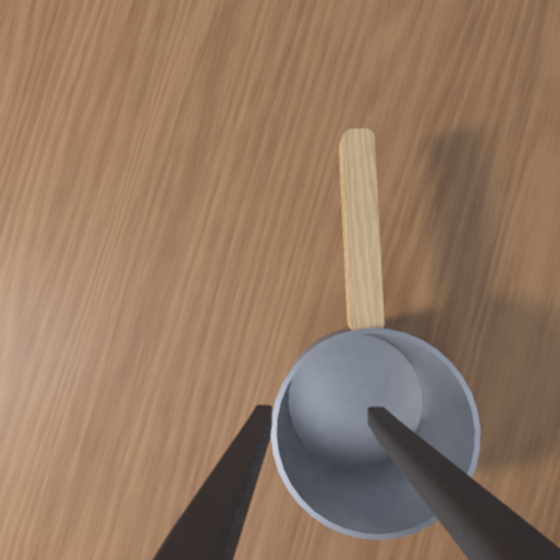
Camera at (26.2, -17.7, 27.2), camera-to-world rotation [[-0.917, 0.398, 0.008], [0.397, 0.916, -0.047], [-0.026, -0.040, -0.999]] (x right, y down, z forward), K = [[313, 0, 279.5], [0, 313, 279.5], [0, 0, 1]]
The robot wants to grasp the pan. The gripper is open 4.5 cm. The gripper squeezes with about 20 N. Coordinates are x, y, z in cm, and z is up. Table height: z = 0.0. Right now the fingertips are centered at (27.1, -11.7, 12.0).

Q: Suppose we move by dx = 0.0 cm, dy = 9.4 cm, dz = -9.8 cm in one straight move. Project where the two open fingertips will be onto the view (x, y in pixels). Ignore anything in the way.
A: (326, 479) and (385, 480)

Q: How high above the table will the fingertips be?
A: 2.3 cm

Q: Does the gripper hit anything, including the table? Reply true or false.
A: true

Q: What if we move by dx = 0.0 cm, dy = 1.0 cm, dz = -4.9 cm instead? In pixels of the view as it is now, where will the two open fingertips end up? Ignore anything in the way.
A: (283, 400) and (354, 401)

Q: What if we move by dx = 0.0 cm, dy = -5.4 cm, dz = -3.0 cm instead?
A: (238, 308) and (316, 308)

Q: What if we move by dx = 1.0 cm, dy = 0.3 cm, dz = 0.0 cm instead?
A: (254, 429) and (349, 430)

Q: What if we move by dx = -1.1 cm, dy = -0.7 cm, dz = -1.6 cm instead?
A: (287, 383) and (373, 384)
